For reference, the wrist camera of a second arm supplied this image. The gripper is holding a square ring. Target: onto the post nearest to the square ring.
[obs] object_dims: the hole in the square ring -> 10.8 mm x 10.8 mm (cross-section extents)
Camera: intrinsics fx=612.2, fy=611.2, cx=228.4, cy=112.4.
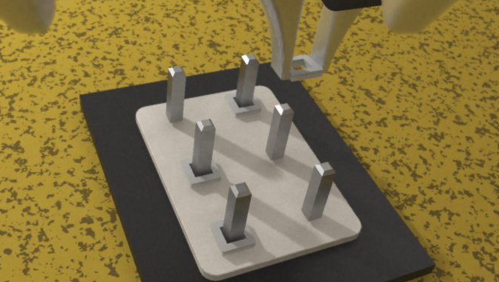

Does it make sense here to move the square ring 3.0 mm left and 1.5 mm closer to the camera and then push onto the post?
No. Tilt the square ring's upper end 5.6° right and 9.9° closer to the camera, pivoting on its lower end. Then make that move, and slide it straight on.
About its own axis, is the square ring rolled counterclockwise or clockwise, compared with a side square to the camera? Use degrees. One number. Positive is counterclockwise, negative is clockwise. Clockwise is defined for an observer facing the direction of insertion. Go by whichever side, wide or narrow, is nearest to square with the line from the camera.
32.0
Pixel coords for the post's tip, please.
[284, 106]
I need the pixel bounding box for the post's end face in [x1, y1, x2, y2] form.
[279, 103, 290, 110]
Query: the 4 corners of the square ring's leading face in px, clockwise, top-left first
[275, 66], [305, 61], [323, 76], [291, 82]
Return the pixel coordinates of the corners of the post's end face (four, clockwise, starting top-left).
[279, 104], [286, 103], [290, 108], [283, 110]
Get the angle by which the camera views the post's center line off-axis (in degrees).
49.7°
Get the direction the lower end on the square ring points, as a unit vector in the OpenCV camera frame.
[-0.05, 0.85, 0.52]
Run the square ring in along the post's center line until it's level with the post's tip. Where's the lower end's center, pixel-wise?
[290, 106]
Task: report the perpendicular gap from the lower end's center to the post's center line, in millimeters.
3.3 mm
